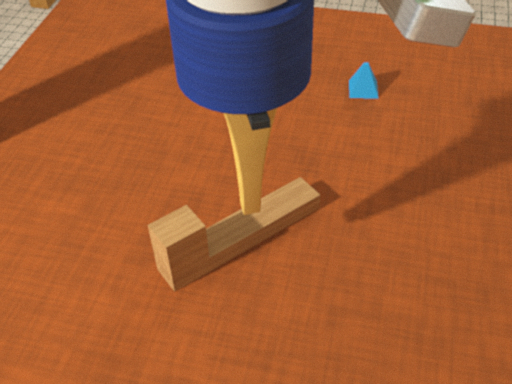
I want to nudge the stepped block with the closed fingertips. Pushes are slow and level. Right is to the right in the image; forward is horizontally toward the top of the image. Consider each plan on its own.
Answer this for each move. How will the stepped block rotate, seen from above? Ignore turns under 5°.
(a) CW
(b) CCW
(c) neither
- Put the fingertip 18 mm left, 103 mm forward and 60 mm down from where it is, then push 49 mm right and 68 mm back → a
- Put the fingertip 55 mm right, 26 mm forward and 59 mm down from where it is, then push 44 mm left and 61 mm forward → b
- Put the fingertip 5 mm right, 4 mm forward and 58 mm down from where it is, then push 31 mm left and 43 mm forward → b
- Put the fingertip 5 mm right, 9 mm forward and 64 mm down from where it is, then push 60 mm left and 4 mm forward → a
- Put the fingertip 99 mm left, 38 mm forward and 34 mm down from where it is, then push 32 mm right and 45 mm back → b
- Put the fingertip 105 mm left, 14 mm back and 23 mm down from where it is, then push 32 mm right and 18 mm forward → c
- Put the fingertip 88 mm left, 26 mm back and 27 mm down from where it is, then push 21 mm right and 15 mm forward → c
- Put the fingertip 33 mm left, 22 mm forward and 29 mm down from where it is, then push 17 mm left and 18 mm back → c
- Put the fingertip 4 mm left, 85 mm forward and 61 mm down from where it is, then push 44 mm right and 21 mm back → a
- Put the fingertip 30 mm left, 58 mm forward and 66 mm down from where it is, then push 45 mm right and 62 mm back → a
